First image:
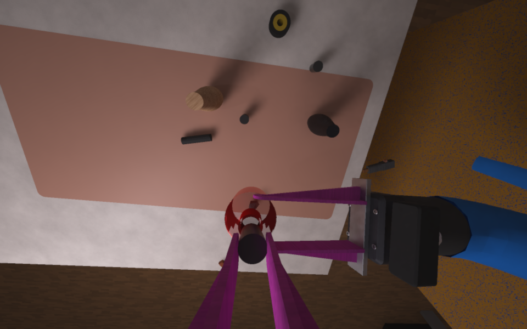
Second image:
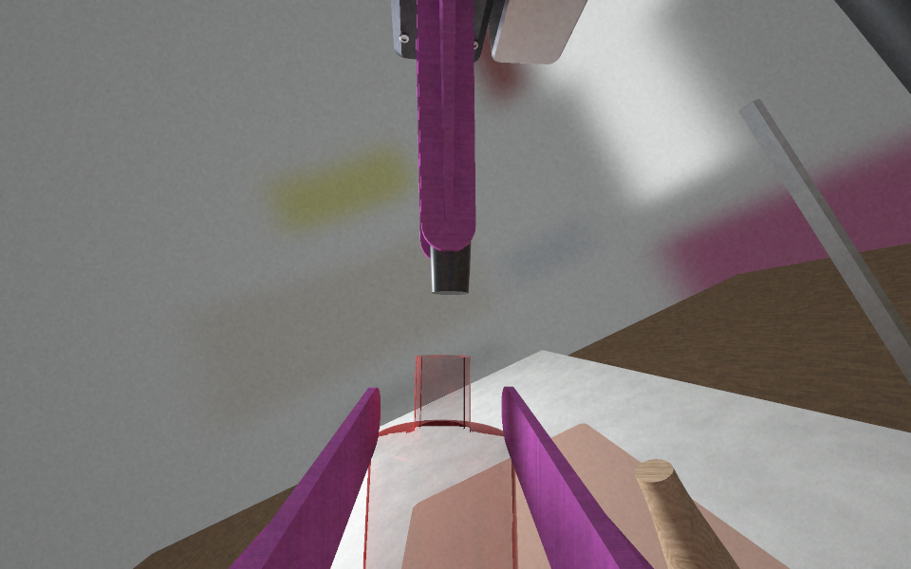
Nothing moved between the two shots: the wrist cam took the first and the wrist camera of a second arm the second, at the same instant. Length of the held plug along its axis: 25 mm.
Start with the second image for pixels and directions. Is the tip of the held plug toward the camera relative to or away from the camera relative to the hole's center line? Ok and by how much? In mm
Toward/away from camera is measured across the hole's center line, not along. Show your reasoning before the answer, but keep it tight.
The second image: leading end at [450, 293], hole at [443, 356]
The first image: leading end at [251, 233], hole at [250, 226]
Let g be the gap along the axis, d the offset away from the second image's camera, and s the offset to the right in the second image
s ≈ 2.4 mm
In the second image it looks 24.2 mm out along the axis: 1.0 g + 0.06 d = 24.2
In the first image it looks 0.7 mm across the axis (right is positive): -1.0 d + 0.07 s = 0.7
Solving: g = 24.2 mm, d = -0.5 mm
Answer: Toward, 0.5 mm
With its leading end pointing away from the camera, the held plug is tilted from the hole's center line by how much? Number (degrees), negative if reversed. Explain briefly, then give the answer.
Leading end at [450, 293]
10 mm back along its center line: [450, 268]
If it were straight, that would be at [450, 268]
The difference has a component of 0.2 px toward the camera
At about 0.54 px/mm, that's 0.2 / 0.54 = 0.4 mm
Its back end leans asin(0.4 / 10) = 2° that way, so its leading end points away from the camera
Answer: 2
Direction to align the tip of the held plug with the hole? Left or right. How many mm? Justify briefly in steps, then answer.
Leading end at [450, 293], hole at [443, 356]
Gap along the axis ≈ 24.3 mm
Pushed straight in, it lands at [449, 356]
Its miss has a component of 6.3 px right
Scale that way ≈ 2.62 px/mm
Offset = 6.3 / 2.62 = 2.4 mm
Answer: Left, 2.4 mm
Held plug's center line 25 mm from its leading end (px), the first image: [252, 248]
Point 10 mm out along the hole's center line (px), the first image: [250, 230]
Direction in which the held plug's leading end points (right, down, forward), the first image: [-0.08, 0.06, 0.99]
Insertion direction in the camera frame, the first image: [-0.05, 0.07, 1.00]
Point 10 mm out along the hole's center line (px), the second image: [443, 329]
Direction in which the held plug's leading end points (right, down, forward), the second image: [-0.01, 0.99, -0.15]
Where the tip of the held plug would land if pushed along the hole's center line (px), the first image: [251, 224]
